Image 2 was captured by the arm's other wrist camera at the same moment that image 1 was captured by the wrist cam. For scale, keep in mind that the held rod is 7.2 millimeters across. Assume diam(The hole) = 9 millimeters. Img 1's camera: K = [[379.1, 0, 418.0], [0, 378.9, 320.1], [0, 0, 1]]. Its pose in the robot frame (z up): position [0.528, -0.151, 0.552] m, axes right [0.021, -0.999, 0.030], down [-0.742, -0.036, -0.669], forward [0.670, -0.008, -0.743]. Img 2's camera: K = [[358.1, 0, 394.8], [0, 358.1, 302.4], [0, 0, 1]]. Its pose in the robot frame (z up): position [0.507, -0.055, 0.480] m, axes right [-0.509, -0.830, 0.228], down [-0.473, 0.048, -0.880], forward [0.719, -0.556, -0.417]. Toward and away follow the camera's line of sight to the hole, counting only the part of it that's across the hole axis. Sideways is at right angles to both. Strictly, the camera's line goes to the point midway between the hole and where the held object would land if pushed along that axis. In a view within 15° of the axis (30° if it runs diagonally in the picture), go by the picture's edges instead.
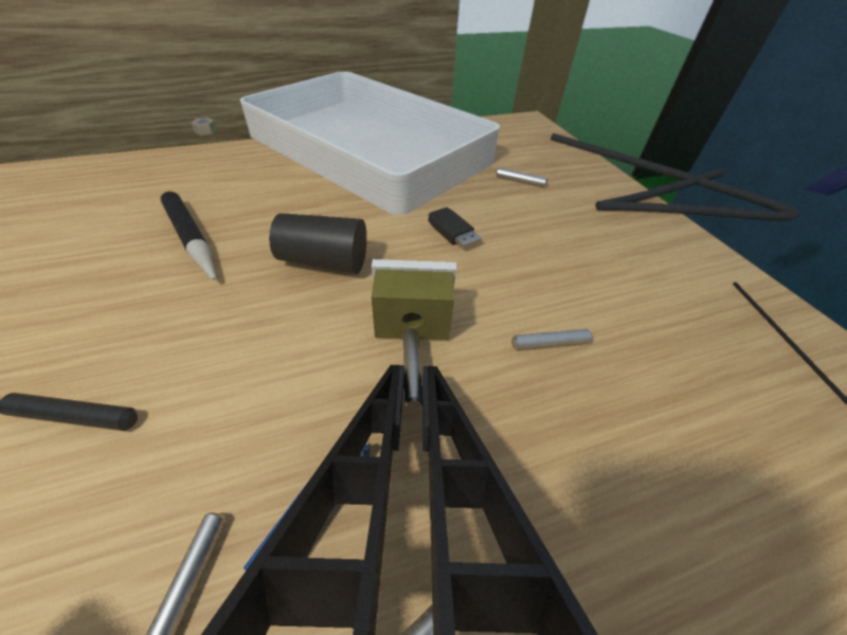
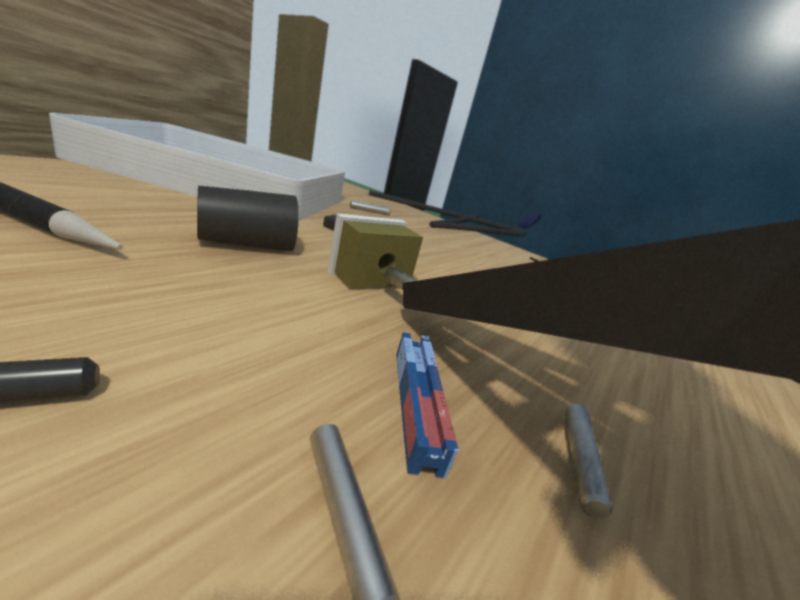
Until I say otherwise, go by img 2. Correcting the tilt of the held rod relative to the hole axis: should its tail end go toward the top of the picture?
No

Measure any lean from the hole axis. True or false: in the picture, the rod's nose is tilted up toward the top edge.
False

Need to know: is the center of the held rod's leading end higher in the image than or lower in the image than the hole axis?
Lower

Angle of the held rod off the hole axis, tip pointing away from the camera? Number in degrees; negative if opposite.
-1
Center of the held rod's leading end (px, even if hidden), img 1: x=410, y=332
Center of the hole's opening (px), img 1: x=412, y=320
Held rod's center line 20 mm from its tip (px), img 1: x=412, y=366
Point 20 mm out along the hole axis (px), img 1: x=410, y=355
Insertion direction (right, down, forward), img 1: [0.02, -0.74, 0.67]
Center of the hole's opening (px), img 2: x=387, y=262
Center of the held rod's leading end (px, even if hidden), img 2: x=389, y=273
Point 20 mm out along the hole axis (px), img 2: x=409, y=280
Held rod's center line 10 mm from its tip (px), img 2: x=401, y=280
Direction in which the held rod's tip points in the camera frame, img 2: [-0.58, -0.39, 0.71]
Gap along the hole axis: 4 mm
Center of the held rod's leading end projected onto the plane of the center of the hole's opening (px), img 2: x=384, y=269
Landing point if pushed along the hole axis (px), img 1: x=410, y=325
